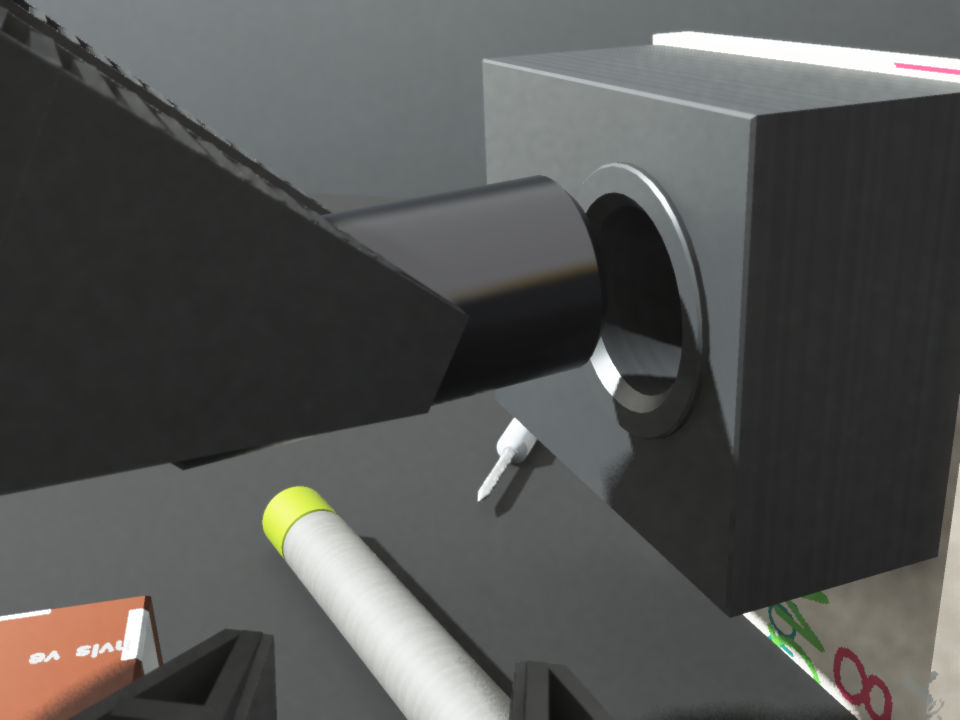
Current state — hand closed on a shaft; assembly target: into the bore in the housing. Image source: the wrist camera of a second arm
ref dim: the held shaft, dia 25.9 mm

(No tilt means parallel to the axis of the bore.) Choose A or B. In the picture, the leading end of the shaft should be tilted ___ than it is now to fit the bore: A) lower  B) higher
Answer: A
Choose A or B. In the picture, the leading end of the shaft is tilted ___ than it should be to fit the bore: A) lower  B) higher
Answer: B
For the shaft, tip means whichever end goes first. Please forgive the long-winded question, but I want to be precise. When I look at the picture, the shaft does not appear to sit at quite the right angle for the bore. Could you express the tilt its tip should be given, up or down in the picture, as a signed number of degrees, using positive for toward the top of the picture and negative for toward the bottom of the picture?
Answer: -3°
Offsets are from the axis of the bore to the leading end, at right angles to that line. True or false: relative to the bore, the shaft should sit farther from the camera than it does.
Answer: True
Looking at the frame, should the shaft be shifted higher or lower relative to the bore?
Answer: Lower
